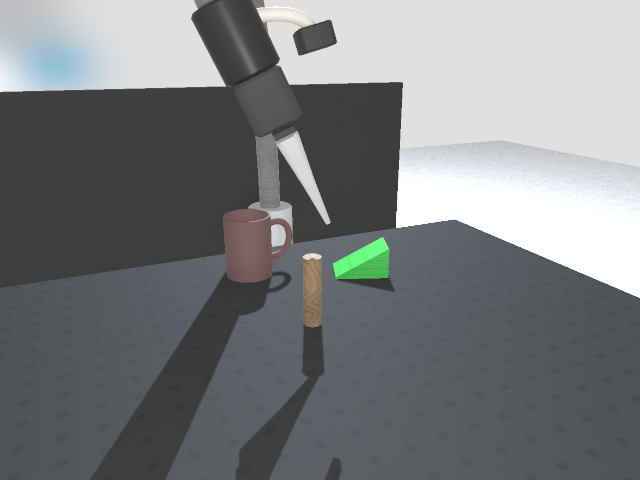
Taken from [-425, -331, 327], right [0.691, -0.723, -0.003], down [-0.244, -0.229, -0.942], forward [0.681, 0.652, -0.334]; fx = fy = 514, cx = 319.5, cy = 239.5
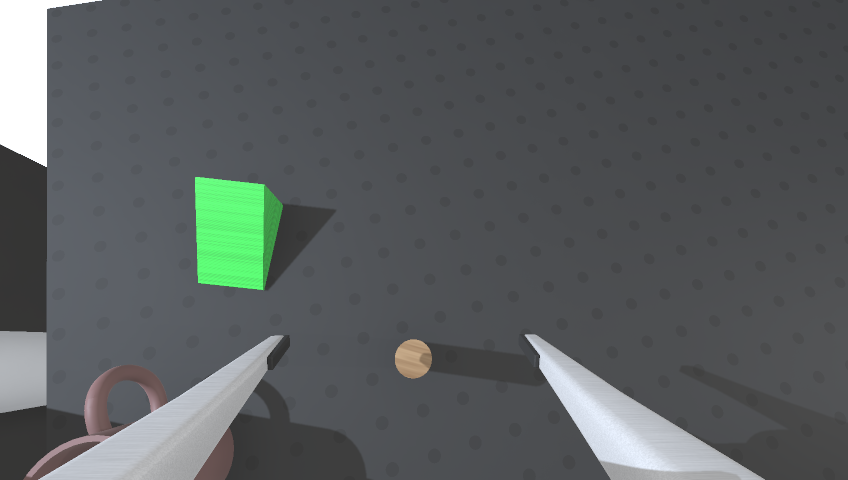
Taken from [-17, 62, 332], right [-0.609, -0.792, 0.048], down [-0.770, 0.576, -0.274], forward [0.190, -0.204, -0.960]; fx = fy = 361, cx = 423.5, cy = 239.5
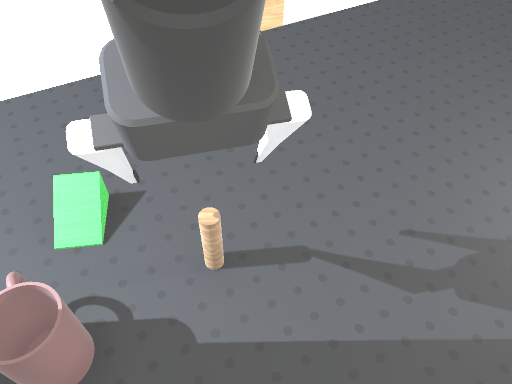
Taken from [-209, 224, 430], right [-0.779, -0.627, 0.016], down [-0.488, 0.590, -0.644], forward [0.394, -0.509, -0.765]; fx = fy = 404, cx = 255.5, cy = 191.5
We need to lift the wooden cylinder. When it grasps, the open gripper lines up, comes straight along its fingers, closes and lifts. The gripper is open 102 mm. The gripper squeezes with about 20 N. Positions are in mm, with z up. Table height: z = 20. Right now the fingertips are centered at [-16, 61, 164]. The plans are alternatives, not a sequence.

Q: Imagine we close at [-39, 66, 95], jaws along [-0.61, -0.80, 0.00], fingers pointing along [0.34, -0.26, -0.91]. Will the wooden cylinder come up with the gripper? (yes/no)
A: no

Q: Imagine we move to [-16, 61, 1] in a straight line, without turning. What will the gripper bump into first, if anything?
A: The table

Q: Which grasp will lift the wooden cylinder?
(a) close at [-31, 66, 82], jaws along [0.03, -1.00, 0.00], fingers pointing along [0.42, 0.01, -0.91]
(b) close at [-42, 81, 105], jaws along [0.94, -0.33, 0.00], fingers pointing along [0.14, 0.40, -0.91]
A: (a)
